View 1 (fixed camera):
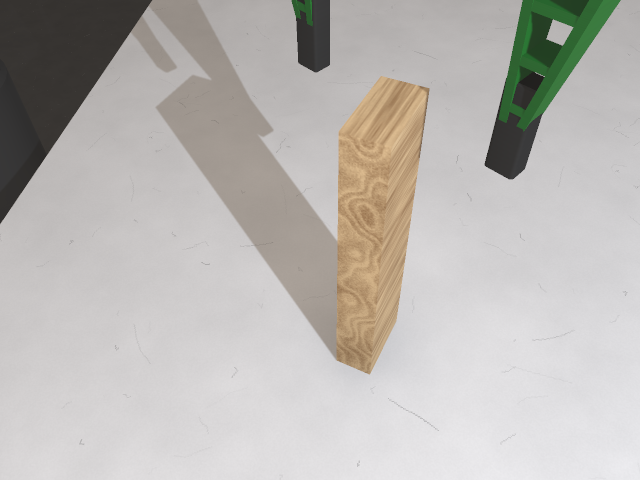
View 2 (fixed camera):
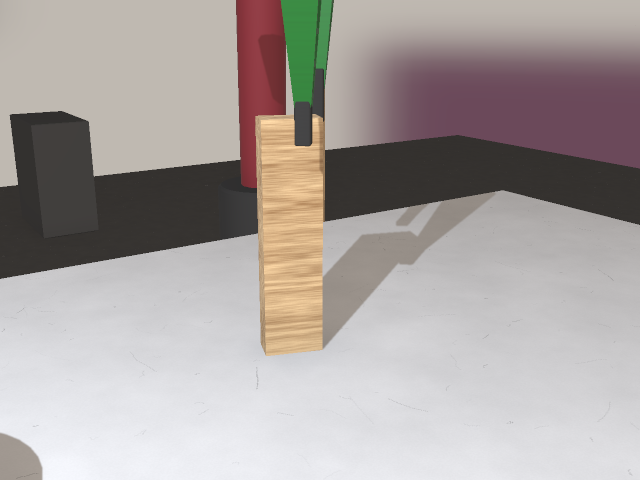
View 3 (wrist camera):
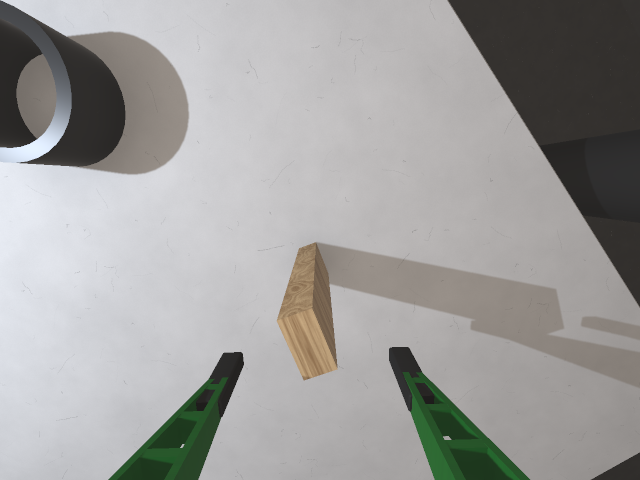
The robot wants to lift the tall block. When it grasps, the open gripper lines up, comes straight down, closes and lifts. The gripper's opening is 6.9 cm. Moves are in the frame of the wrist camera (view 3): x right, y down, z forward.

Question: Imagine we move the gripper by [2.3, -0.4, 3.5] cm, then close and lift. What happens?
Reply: A finger catches its edge, and pushes it aside.
